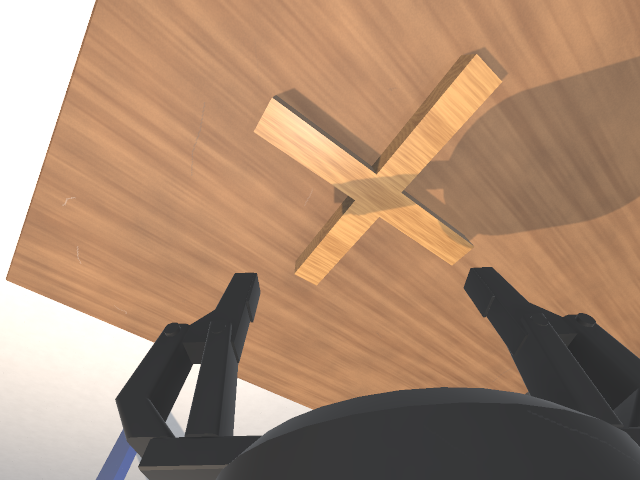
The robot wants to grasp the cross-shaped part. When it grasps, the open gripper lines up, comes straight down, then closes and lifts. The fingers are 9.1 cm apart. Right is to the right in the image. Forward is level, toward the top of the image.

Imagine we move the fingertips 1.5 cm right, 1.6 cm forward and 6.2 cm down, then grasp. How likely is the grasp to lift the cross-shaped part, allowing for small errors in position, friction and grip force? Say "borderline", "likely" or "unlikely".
likely

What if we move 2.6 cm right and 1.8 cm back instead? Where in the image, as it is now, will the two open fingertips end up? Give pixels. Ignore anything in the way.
[318, 311] and [509, 307]

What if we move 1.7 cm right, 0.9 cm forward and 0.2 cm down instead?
[296, 264] and [510, 259]

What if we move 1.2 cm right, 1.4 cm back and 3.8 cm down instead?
[293, 256] and [448, 252]

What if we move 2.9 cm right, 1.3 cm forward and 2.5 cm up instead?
[328, 301] and [600, 294]

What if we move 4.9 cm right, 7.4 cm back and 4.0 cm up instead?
[368, 461] and [565, 456]

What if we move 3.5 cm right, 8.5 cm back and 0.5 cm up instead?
[334, 396] and [487, 393]

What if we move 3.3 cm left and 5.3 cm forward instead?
[141, 162] and [415, 155]

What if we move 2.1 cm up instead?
[249, 319] and [492, 314]
